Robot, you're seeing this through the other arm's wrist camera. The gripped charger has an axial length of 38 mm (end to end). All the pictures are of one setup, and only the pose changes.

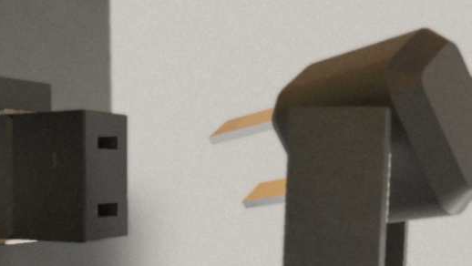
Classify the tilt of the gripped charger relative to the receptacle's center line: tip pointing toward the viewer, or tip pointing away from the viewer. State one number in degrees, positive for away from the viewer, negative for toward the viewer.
+19

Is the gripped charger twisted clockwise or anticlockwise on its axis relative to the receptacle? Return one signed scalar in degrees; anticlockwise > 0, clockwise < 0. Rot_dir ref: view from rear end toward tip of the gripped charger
+29

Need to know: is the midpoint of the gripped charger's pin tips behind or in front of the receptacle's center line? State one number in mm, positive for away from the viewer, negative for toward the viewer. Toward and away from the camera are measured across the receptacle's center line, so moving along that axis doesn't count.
+3.6
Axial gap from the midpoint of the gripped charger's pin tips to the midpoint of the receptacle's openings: 23.1 mm

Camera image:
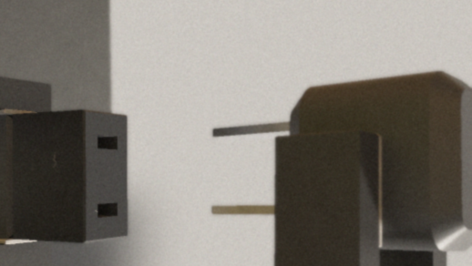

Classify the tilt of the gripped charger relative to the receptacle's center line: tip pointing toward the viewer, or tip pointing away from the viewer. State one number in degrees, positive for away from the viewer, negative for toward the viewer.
+9

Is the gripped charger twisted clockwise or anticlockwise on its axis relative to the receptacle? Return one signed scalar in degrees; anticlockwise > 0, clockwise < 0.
-4

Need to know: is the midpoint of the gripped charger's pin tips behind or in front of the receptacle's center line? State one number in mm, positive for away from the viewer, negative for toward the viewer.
-1.6
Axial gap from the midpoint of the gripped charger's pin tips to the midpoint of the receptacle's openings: 22.7 mm

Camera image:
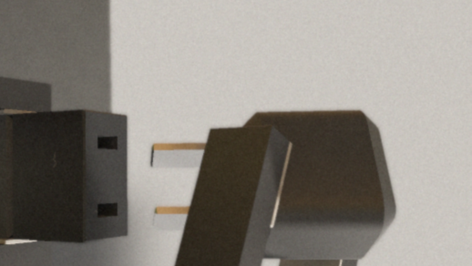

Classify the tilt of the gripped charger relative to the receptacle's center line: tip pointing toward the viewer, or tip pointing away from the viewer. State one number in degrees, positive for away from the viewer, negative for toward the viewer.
-31

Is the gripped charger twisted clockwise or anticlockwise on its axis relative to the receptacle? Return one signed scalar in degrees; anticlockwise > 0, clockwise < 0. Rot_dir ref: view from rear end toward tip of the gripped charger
-30

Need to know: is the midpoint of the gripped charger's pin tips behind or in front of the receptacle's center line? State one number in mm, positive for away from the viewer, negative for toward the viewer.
-1.5
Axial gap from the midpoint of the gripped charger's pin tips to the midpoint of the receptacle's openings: 10.0 mm

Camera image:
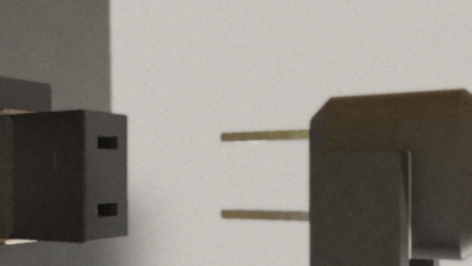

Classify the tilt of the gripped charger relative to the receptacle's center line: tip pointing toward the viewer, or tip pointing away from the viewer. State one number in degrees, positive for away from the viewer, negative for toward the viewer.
0

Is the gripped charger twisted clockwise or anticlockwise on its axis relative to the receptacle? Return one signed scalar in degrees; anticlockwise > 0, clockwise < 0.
0

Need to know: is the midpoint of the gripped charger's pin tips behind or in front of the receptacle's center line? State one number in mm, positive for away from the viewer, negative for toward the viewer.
0.0
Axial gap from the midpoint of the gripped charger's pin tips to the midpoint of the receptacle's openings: 23.1 mm
